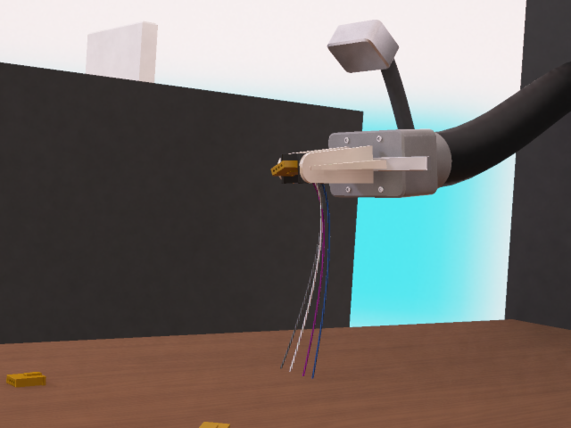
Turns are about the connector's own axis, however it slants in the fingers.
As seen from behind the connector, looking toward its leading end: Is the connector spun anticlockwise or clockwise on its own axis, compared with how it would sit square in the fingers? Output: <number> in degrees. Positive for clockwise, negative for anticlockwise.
+24
